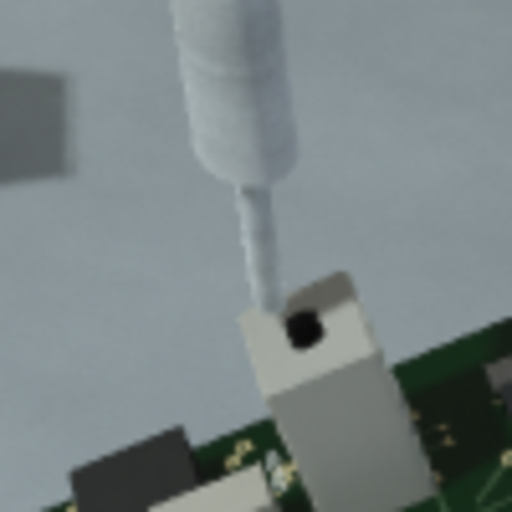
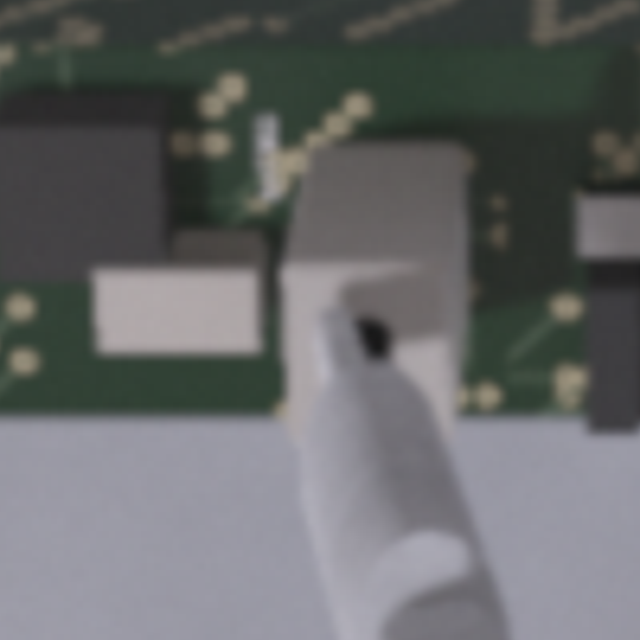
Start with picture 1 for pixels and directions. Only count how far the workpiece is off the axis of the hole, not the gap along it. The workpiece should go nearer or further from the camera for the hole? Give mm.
Nearer, 2.6 mm.
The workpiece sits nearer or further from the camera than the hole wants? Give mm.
Further, 2.6 mm.
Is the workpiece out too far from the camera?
Yes
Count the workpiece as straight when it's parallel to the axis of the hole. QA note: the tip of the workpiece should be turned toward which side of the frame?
Right
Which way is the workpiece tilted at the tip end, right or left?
Left
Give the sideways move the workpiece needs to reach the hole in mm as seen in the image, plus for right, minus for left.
+1.7 mm
